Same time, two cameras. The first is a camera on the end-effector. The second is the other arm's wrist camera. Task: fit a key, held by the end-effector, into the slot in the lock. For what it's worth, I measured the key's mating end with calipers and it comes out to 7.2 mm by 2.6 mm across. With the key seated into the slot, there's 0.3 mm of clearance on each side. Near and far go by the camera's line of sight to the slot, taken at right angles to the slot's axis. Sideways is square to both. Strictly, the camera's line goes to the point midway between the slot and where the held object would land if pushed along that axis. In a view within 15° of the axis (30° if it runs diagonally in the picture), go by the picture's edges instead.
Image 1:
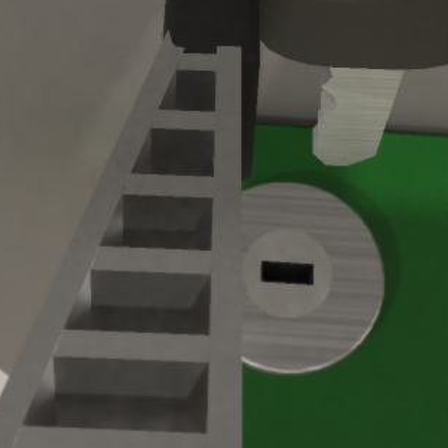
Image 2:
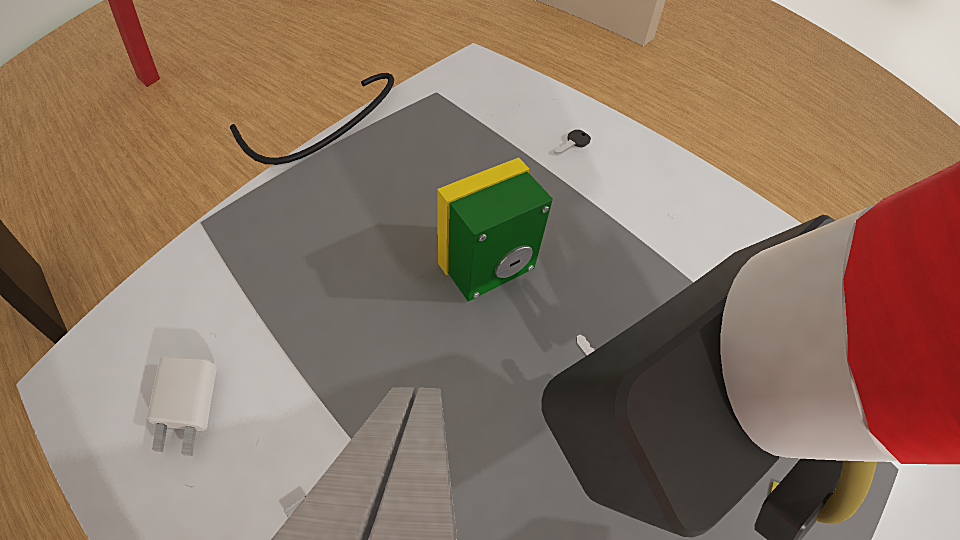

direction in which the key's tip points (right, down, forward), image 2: [-0.53, -0.72, 0.45]
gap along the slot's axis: 65 mm
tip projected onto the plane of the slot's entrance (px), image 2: (515, 257)
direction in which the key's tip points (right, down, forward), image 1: [-0.02, 0.50, 0.86]
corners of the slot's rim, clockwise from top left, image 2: (510, 264), (520, 259), (519, 262), (509, 267)
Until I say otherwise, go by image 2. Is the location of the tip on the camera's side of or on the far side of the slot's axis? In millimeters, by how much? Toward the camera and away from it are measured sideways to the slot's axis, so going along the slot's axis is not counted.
6 mm to the camera's side
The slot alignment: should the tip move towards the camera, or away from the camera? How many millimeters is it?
6 mm away
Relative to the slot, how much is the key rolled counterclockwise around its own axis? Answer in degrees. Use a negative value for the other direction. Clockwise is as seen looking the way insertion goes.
2
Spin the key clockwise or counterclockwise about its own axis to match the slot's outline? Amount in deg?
2 degrees clockwise
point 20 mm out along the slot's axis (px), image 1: (298, 230)
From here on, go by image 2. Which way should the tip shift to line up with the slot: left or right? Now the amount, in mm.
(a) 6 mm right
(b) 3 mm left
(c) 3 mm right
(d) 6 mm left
b
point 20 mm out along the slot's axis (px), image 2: (532, 285)
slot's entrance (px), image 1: (287, 272)
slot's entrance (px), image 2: (514, 263)
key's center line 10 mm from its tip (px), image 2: (588, 349)
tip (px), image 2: (578, 336)
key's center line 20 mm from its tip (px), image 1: (359, 68)
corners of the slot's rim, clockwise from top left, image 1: (261, 260), (314, 264), (313, 285), (260, 281)
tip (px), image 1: (336, 153)
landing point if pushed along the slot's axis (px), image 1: (287, 316)
